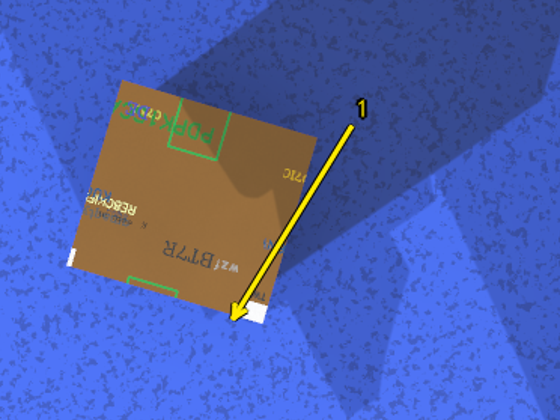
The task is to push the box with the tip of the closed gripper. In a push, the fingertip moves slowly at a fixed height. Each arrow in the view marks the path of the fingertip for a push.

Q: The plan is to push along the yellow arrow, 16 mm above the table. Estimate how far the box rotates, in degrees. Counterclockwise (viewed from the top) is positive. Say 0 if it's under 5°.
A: -13
